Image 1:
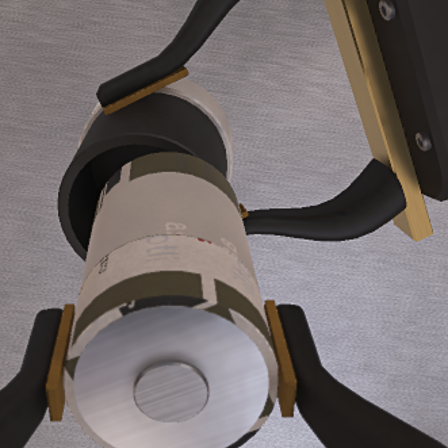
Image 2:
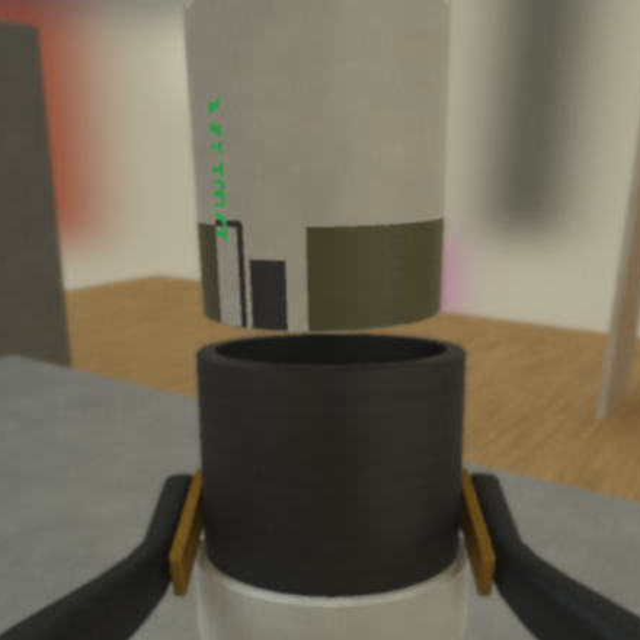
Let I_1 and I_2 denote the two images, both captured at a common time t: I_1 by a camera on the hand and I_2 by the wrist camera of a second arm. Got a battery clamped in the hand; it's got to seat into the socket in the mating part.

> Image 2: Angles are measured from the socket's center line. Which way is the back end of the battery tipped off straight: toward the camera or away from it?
The back end is tipped toward the camera.
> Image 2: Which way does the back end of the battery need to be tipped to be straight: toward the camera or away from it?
The back end needs to be tipped away from the camera.
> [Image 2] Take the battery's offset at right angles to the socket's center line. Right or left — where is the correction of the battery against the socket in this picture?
Right
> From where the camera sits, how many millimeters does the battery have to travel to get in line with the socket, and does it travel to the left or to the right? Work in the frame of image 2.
1 mm, to the right
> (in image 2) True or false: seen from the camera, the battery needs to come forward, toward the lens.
False
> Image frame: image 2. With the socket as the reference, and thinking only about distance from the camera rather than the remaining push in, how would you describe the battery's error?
Closer to the camera than the target
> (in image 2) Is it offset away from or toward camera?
Toward
